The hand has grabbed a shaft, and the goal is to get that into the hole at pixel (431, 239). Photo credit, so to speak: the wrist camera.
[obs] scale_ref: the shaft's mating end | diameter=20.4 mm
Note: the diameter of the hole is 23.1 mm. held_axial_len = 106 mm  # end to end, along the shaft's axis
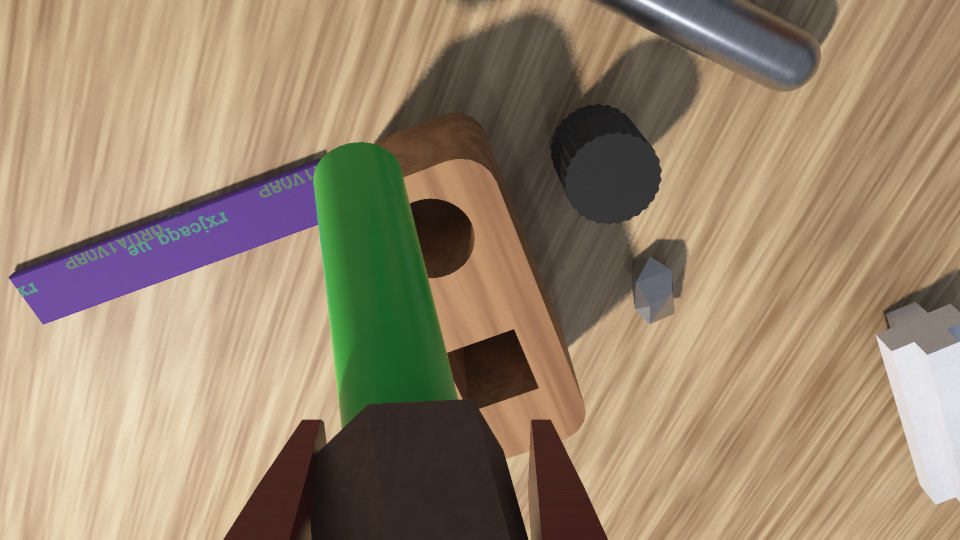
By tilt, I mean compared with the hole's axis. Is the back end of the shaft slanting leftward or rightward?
It slants rightward.
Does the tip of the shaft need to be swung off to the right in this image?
Yes.
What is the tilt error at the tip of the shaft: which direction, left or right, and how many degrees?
Left, 11°
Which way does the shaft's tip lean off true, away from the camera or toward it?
Toward
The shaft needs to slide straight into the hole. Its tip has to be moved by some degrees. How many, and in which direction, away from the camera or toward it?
15 degrees, away from the camera.
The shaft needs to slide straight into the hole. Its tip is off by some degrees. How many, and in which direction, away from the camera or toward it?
15 degrees, toward the camera.
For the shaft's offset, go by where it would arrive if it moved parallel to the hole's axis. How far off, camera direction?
21.3 mm too close to the camera.
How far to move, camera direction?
21.3 mm away from the camera.
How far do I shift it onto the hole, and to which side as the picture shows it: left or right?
18.8 mm to the right
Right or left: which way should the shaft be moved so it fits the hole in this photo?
right
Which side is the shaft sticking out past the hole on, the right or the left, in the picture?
left
